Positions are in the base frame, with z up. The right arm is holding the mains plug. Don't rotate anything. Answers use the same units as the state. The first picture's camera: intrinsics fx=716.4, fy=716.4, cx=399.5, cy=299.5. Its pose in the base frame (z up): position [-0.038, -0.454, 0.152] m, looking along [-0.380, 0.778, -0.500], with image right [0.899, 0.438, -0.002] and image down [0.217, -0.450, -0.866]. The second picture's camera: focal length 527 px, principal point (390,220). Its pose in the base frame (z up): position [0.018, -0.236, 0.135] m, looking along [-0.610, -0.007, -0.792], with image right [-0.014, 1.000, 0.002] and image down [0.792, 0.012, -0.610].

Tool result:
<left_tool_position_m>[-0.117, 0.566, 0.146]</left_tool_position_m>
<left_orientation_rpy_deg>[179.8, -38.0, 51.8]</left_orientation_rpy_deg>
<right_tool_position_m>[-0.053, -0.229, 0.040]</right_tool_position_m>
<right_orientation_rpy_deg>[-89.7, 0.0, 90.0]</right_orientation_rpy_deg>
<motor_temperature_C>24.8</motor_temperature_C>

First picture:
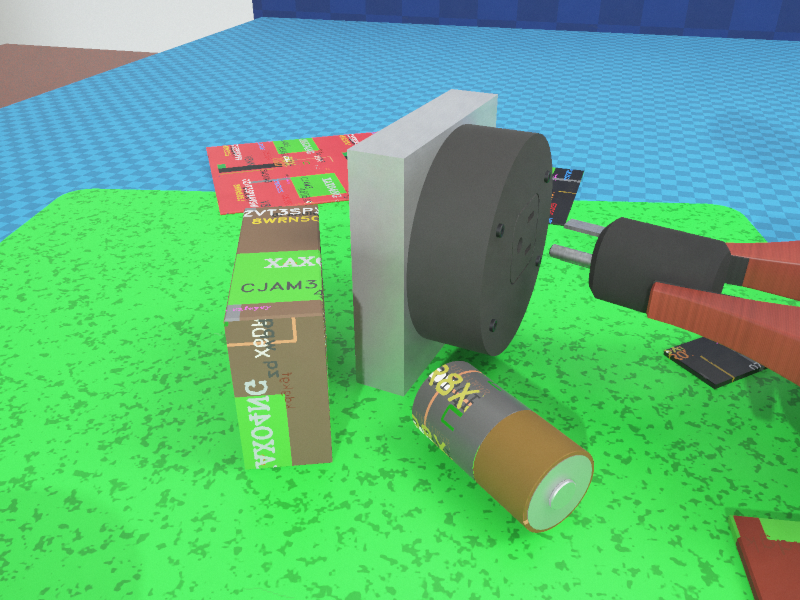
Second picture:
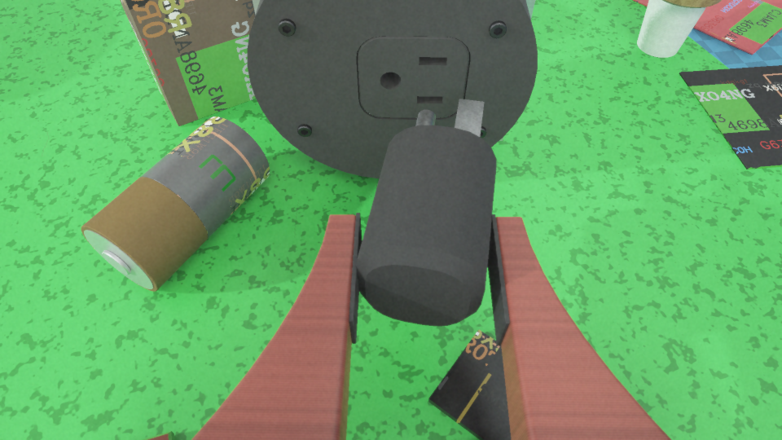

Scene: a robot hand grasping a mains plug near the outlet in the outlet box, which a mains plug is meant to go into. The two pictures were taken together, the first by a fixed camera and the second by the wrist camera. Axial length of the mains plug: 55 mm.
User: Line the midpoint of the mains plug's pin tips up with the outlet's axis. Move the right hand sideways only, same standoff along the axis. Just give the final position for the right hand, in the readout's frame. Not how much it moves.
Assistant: [-0.053, -0.239, 0.044]
